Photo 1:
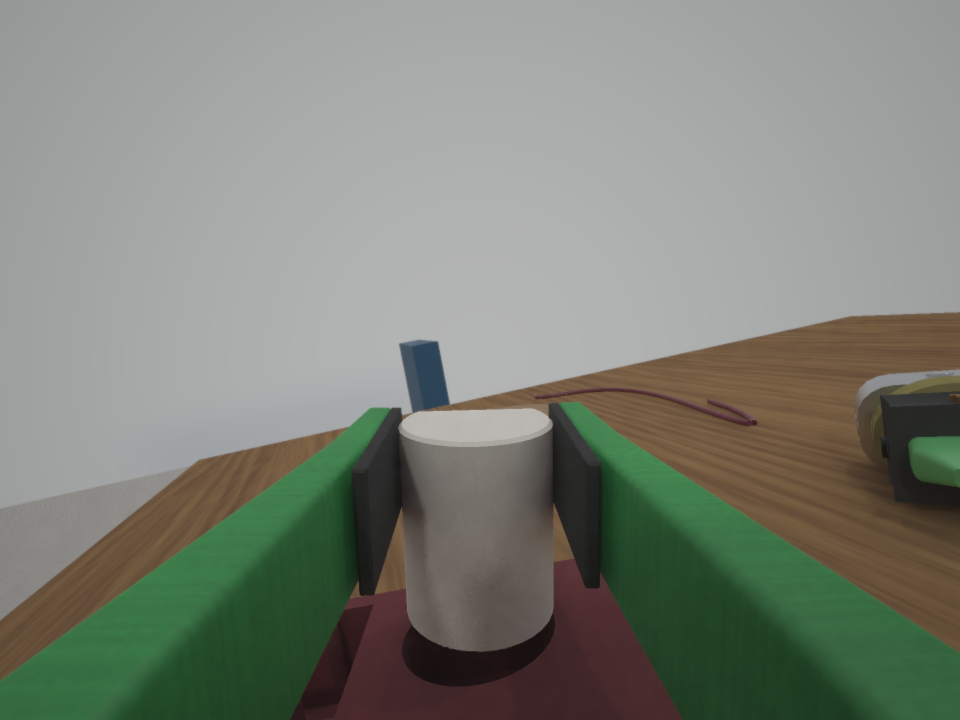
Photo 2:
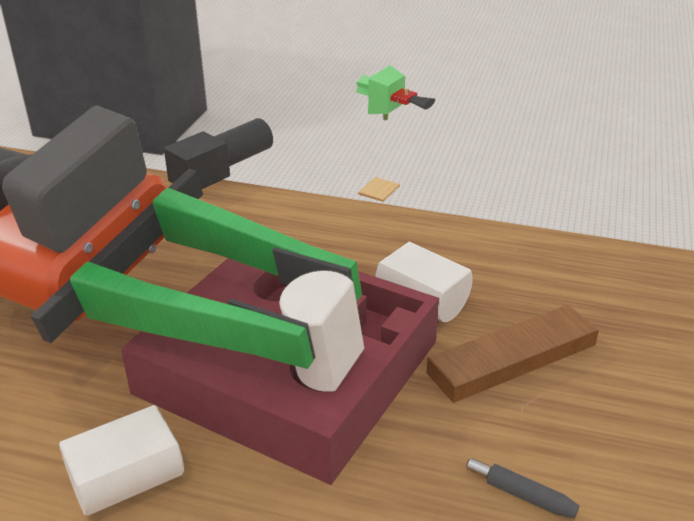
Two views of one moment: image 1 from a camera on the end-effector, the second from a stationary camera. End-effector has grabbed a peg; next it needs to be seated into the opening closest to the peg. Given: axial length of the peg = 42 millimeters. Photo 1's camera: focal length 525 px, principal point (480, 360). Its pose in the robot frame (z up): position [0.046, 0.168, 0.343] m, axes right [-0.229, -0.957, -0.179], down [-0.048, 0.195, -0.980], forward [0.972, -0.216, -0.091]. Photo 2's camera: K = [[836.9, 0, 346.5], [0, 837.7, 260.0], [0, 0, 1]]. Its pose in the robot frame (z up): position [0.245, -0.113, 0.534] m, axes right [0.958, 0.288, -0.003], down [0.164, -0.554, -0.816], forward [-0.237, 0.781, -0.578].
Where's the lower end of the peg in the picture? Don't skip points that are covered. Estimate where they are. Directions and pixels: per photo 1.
(480, 603)
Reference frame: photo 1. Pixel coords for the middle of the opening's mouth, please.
(478, 630)
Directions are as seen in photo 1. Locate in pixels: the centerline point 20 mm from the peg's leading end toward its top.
(478, 519)
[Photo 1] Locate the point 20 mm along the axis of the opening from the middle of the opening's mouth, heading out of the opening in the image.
(461, 543)
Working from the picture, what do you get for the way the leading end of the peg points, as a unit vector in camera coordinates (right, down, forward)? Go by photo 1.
[0.02, 0.99, 0.15]
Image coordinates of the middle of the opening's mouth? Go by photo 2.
(326, 365)
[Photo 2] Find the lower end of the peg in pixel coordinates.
(332, 364)
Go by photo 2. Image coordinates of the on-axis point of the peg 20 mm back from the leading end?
(325, 333)
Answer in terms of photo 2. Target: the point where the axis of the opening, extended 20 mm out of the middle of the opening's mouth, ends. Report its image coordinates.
(325, 331)
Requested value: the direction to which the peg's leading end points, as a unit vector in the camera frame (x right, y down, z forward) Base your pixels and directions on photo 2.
[0.13, 0.74, 0.66]
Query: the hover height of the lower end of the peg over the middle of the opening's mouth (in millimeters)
4 mm
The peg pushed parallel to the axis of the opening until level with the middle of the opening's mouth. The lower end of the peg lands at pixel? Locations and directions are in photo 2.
(332, 370)
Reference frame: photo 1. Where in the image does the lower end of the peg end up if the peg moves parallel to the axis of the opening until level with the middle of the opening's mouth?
(483, 619)
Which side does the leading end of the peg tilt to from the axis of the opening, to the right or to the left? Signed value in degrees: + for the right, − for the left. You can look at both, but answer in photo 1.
-8
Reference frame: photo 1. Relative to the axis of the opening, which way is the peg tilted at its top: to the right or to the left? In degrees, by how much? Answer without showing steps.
right, 8°
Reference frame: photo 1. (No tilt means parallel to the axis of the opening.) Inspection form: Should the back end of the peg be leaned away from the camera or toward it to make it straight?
The back end should be leaned 4° away from the camera.
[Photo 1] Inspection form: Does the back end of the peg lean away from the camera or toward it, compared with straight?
The back end leans 4° toward the camera.
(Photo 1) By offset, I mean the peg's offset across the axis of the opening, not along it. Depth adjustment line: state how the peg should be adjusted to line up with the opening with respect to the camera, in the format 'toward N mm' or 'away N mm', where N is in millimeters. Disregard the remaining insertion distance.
toward 4 mm
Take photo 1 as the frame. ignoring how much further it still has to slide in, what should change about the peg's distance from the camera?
make it closer
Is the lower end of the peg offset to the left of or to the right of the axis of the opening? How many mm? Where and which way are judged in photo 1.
right, 2 mm
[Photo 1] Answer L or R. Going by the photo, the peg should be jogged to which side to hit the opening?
L
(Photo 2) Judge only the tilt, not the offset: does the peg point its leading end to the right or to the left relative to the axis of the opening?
right
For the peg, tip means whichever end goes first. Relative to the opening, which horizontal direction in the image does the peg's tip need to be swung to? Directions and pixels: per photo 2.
Left
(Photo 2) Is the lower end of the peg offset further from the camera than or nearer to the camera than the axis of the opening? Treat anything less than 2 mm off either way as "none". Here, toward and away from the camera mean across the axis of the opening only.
nearer
